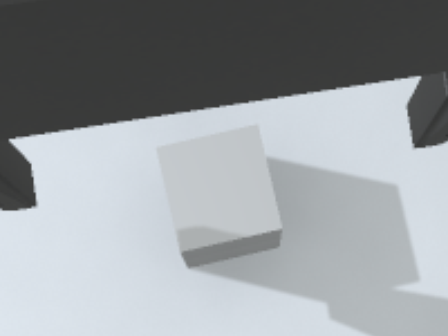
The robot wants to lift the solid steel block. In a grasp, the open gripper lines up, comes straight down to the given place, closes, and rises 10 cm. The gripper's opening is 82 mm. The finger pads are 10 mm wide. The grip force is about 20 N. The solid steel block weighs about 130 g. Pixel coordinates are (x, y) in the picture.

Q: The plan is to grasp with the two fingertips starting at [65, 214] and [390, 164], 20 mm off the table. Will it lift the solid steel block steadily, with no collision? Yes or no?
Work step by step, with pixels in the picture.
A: Way in: clear.
The fingers overlap it by 3 mm from their tips.
Width at the pads: 25 mm
Once gripped, the pads press on it head-on.
Weight: about 130 g
Center of mass: [221, 200], 0 mm horizontally from the middle of where it's gripped
The pads can hold that.
Answer: Yes
